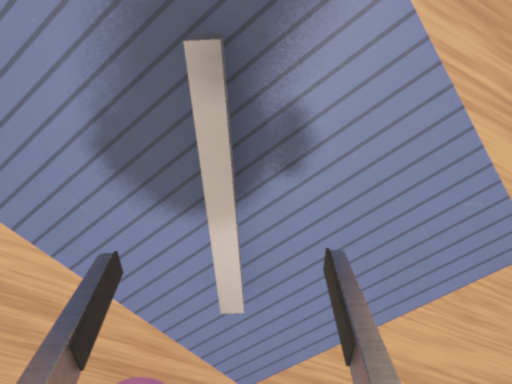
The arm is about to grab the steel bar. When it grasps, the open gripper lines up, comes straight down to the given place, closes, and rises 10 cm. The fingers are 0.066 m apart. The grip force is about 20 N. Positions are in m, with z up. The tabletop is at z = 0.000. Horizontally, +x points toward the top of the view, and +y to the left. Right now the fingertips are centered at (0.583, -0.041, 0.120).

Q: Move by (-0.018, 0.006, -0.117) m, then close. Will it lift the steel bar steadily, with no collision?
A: Yes

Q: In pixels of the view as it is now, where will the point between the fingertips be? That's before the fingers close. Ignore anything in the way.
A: (226, 151)

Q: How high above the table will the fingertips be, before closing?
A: 0.003 m
